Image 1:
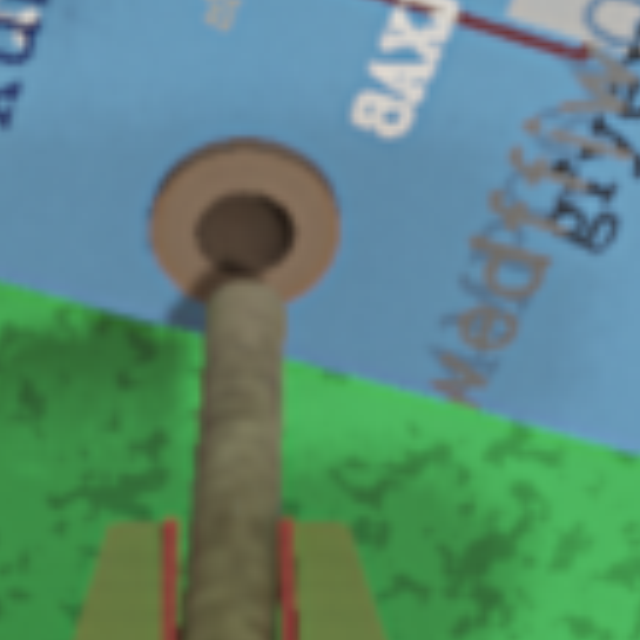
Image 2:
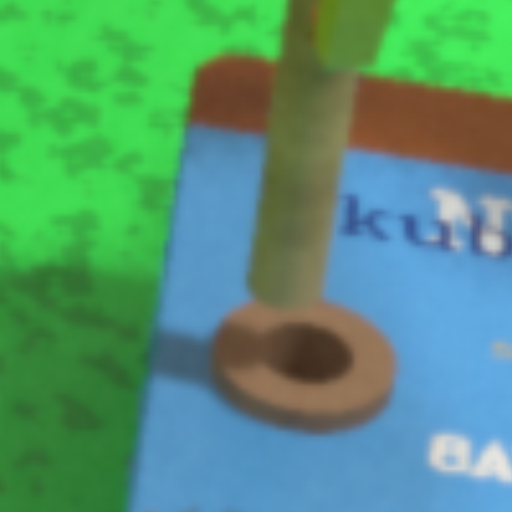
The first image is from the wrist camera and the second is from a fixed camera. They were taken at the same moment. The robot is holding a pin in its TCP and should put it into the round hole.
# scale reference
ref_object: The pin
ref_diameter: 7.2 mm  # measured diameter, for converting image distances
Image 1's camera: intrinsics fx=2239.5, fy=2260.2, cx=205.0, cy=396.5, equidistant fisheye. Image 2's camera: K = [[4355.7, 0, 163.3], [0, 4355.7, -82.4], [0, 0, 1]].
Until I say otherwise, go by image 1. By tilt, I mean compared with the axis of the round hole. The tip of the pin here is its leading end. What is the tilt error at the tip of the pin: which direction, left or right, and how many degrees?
Right, 2°
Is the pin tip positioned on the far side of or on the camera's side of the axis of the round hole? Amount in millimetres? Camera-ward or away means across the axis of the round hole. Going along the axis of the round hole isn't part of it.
far side, 3.2 mm
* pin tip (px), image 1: (246, 314)
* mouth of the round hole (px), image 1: (245, 234)
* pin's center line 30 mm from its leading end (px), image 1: (233, 544)
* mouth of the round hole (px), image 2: (305, 352)
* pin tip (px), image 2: (284, 287)
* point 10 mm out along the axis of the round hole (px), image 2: (321, 267)
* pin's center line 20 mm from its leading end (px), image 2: (311, 105)
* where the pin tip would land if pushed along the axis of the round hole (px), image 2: (272, 355)
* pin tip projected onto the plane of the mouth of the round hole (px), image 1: (246, 263)
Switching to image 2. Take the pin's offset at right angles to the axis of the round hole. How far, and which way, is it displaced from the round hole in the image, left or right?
3.0 mm left
